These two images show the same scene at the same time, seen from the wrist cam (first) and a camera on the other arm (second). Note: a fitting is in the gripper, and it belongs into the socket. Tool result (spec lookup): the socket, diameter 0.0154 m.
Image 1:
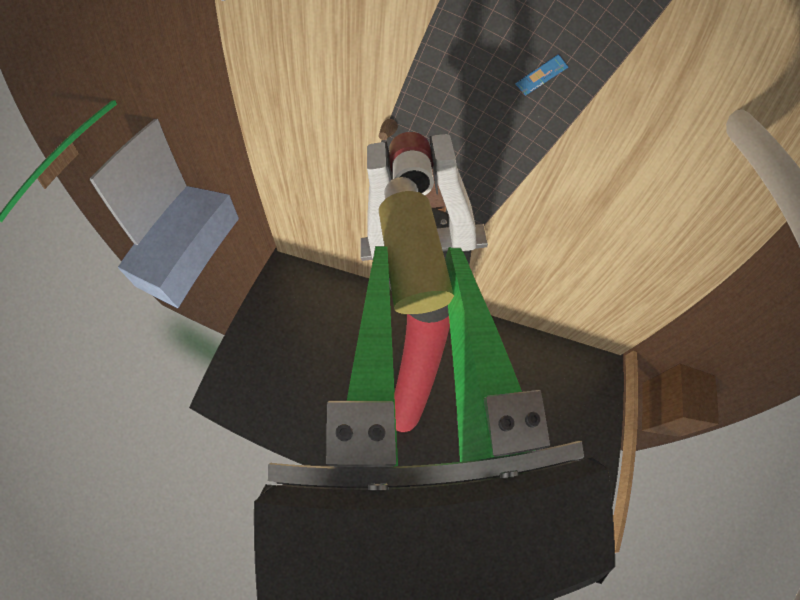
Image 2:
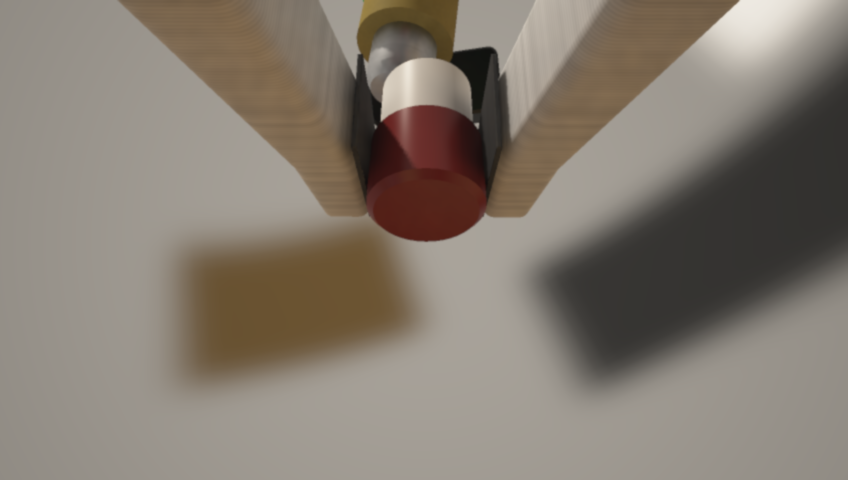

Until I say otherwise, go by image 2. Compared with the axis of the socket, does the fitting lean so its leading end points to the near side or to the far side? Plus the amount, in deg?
far side, 10°
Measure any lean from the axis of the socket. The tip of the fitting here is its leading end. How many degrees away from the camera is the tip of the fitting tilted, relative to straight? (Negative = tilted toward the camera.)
10°
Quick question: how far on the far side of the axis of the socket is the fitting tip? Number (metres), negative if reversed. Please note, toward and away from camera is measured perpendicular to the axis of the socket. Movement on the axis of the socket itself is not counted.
0.0023
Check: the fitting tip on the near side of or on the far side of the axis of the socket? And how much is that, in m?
far side, 0.0023 m
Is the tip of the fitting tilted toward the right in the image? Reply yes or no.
no
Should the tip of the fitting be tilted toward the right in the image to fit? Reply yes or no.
yes
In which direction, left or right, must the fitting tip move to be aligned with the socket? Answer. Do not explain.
right
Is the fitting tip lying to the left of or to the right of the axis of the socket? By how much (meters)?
left, 0.0064 m
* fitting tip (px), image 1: [399, 186]
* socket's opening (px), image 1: [413, 183]
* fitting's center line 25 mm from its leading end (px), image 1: [409, 231]
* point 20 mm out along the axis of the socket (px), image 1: [416, 212]
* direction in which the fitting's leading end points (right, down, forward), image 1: [-0.15, -0.91, 0.38]
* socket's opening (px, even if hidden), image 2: [426, 95]
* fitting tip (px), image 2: [397, 91]
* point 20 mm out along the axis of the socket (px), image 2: [427, 37]
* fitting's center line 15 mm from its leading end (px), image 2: [406, 39]
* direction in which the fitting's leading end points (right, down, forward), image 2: [-0.11, 0.92, -0.38]
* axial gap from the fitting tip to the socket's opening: 0.0036 m
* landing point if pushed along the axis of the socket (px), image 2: [397, 102]
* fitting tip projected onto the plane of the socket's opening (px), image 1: [399, 181]
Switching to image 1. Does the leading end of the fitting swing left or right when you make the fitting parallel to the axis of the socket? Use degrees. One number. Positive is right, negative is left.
7
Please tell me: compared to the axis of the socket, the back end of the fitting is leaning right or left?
right
